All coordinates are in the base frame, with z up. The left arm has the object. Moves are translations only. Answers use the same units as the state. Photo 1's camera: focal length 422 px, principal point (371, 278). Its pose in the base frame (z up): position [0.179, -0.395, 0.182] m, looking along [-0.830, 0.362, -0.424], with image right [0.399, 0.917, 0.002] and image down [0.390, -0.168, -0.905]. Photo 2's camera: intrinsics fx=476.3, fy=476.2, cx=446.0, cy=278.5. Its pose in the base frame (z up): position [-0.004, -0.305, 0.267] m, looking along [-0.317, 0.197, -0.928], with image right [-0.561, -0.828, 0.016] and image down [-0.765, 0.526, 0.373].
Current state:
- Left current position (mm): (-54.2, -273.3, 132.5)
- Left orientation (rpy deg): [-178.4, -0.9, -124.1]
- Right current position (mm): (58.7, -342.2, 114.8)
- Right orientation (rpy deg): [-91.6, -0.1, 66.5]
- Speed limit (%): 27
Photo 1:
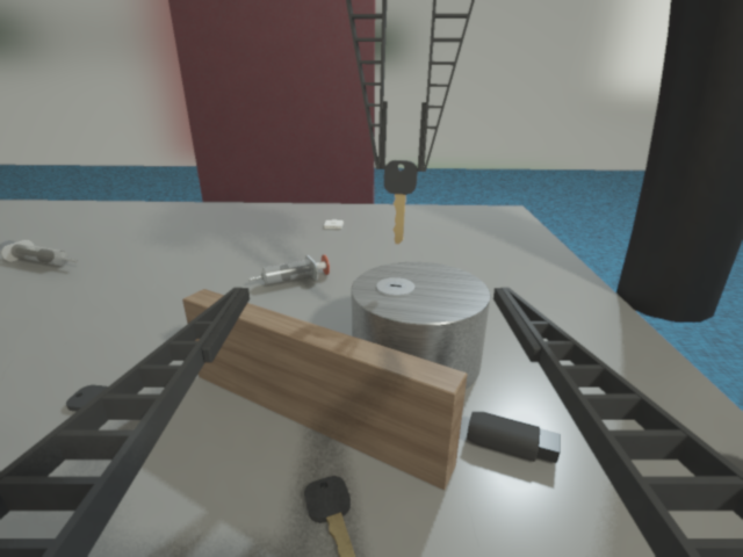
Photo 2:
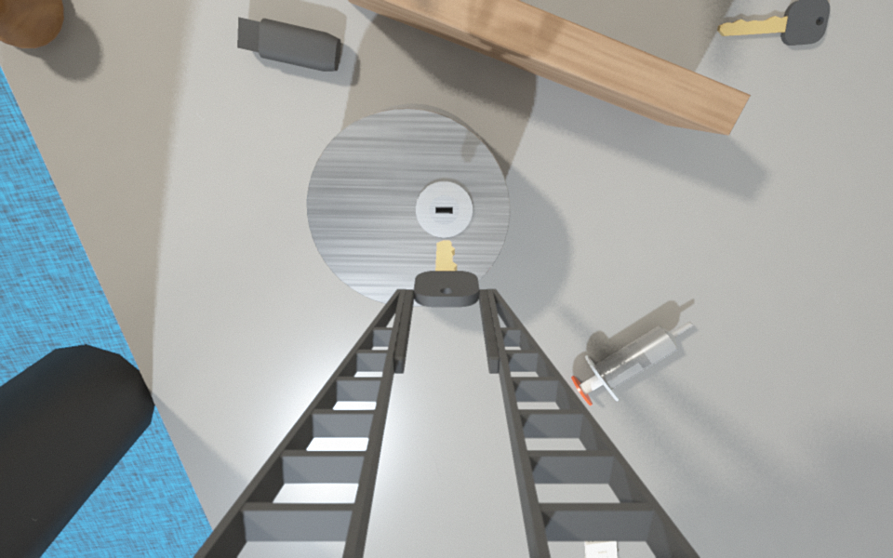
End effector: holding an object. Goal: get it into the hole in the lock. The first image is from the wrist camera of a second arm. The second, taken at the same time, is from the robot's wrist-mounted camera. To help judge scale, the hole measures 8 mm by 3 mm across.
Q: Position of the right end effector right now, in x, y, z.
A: (58.7, -342.2, 114.8)
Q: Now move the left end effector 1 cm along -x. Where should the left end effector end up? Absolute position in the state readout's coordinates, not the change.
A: (-64.2, -273.3, 132.5)
